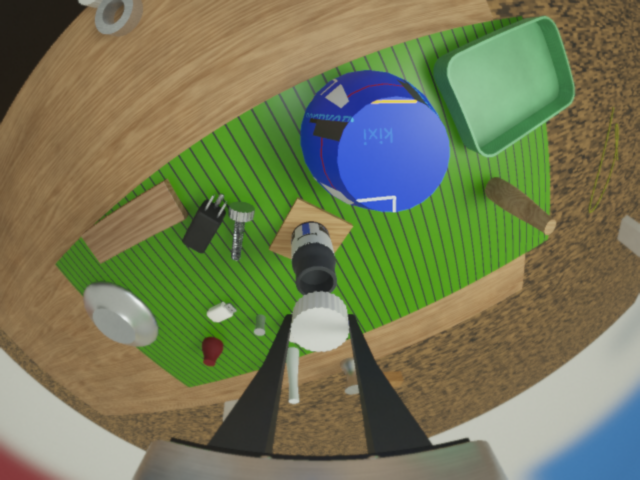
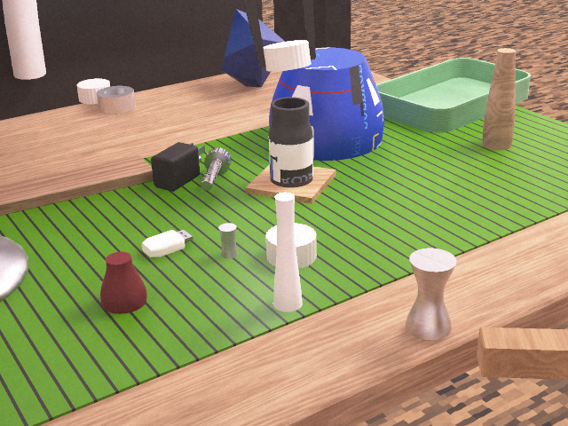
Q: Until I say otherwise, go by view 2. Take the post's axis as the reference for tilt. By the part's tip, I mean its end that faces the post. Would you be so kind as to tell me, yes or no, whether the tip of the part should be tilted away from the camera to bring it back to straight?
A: Yes

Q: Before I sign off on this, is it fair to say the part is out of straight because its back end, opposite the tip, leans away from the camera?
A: Yes

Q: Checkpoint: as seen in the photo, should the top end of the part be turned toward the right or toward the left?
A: right

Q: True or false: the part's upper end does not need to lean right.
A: false

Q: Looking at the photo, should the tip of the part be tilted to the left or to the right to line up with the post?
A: To the left.
